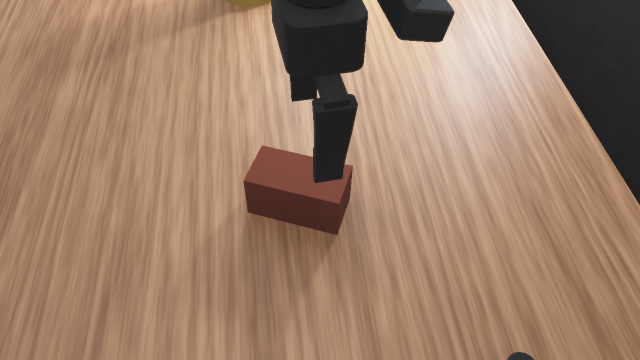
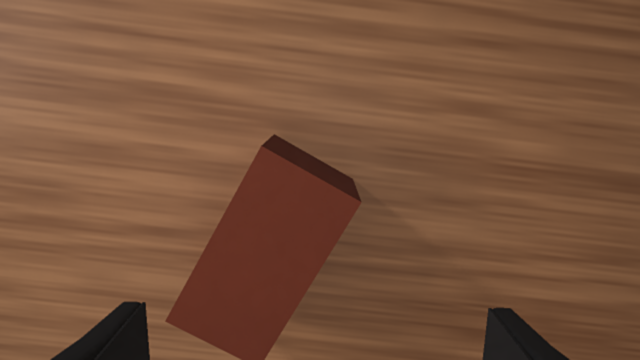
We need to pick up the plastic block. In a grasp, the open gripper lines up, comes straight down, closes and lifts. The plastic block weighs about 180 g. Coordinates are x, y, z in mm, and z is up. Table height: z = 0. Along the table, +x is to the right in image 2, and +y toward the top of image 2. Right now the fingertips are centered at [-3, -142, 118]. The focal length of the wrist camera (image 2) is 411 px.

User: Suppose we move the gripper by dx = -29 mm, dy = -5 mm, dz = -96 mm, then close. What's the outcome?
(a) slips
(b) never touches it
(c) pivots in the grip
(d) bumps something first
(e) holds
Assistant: e
